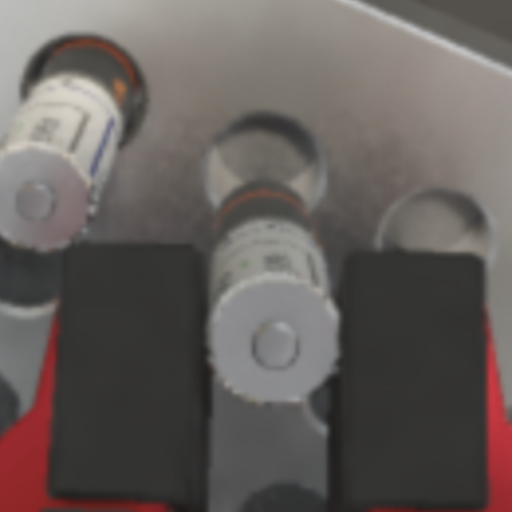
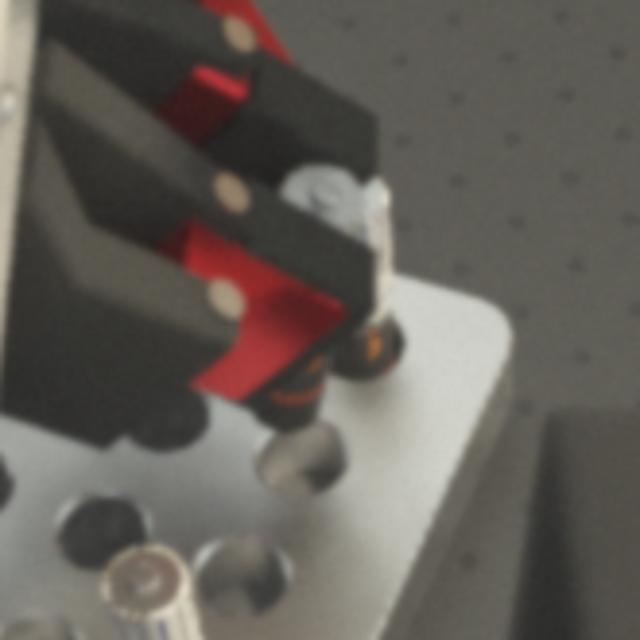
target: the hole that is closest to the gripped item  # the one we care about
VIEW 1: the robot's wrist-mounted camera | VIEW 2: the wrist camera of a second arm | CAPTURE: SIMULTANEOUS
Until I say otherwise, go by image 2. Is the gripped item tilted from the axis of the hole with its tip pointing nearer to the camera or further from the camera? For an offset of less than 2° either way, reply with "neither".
further
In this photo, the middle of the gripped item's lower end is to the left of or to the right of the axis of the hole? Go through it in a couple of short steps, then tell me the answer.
Tip at (283, 403), hole at (301, 456)
Gap along the axis ≈ 12.9 mm
Pushed straight in, it lands at (290, 457)
Its miss has a component of 11.3 px to the left
Scale that way ≈ 6.9 px/mm
Offset = 11.3 / 6.9 = 1.6 mm
=> left
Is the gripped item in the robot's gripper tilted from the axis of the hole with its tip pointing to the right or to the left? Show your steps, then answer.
Tip at (283, 403)
30 mm back along its center line: (309, 270)
If it were straight, that would be at (266, 261)
The difference has a component of 42.2 px to the right
At about 7.9 px/mm, that's 42.2 / 7.9 = 5.3 mm
Its tail end leans asin(5.3 / 30) = 10° that way, so its tip points to the left
=> left
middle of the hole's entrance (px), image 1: (265, 171)
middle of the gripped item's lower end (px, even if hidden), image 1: (262, 227)
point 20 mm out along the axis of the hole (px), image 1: (261, 238)
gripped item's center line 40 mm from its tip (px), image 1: (273, 328)
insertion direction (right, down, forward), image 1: [0.01, -0.46, 0.89]
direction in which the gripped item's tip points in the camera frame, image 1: [-0.03, -0.28, 0.96]
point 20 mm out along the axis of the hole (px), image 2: (292, 372)
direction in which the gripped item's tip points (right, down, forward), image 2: [-0.14, 0.44, 0.89]
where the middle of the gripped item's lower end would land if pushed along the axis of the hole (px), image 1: (265, 185)
